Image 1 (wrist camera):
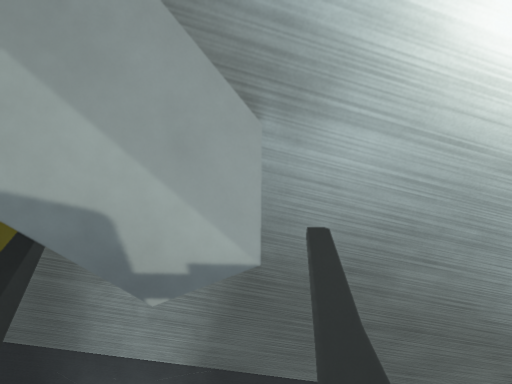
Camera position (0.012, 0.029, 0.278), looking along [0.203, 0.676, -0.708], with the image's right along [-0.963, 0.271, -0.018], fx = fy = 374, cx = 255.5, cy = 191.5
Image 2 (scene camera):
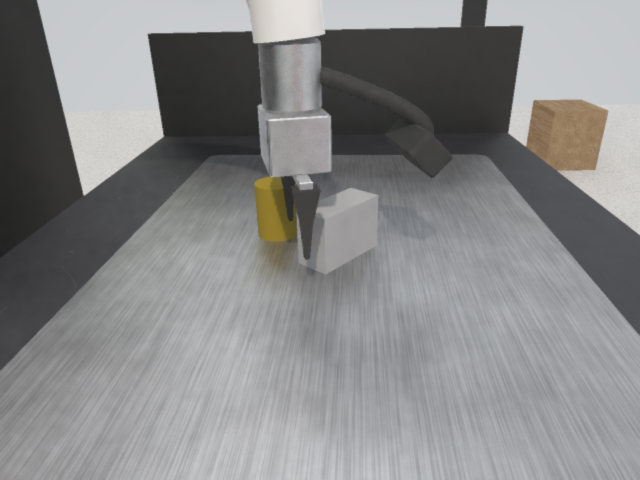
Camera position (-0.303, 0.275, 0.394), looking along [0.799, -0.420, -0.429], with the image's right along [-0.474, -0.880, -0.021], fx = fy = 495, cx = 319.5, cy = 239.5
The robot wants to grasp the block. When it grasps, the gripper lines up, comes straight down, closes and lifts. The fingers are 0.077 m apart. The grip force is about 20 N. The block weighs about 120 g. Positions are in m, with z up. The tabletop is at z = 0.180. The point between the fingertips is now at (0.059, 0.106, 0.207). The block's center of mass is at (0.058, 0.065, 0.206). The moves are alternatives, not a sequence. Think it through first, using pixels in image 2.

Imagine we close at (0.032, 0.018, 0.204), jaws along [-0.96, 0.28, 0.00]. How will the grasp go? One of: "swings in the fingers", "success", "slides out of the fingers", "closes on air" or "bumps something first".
Open fingertips: (383, 214) and (412, 248)
Their height above the table: 0.024 m
Way in: clear.
Between the pads: nothing. They close 0.010 m to the side of it.
Answer: closes on air

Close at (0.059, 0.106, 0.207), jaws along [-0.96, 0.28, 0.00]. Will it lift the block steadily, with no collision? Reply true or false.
Open fingertips: (291, 221) and (306, 256)
Their height above the table: 0.027 m
Way in: clear.
The fingers overlap it by 0.025 m from their tips.
They meet a corner or a slope.
That's too steep for friction to hold.
Answer: false

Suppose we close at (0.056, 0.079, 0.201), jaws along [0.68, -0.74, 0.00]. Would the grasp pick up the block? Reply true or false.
Open fingertips: (312, 256) and (339, 222)
Their height above the table: 0.021 m
Way in: a finger hits the block at (340, 192).
Answer: false
